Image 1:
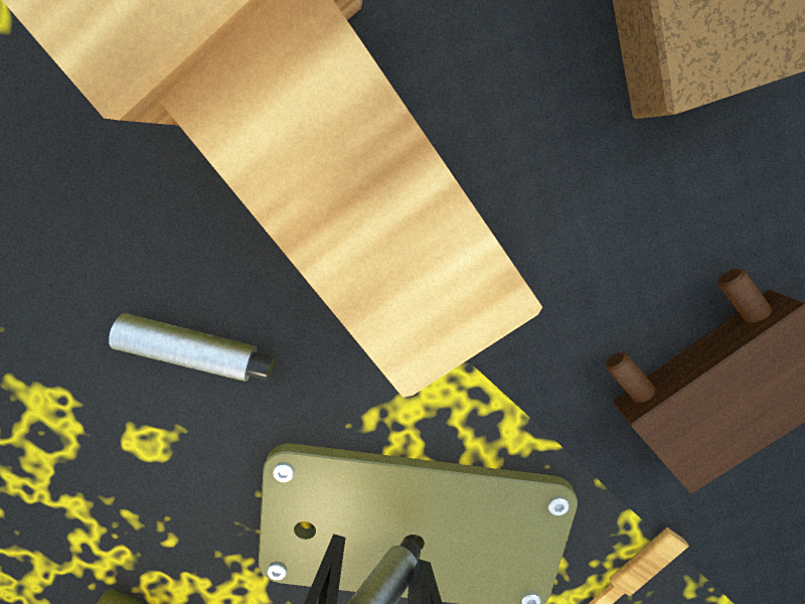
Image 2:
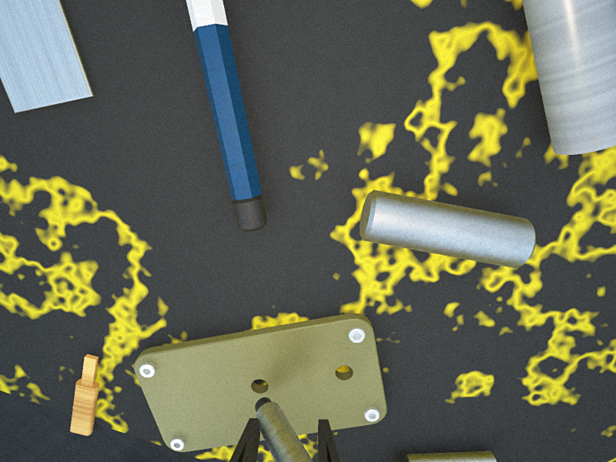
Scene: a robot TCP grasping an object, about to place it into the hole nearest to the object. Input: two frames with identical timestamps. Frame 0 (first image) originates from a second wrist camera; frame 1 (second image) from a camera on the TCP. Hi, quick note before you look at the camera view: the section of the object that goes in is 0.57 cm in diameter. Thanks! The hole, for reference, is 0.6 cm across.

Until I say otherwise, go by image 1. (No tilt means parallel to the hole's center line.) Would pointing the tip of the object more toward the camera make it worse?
No
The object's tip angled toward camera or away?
away
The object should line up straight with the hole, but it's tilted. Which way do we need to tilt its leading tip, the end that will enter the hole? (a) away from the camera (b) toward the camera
b
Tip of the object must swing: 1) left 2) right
1
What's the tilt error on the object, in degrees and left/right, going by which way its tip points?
27.2° right
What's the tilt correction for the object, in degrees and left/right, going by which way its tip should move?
27.2° left
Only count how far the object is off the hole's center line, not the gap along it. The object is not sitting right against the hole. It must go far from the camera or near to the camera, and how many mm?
Far from the camera, by 3 mm.
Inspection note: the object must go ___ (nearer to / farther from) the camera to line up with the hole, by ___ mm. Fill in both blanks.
Farther from, 3 mm
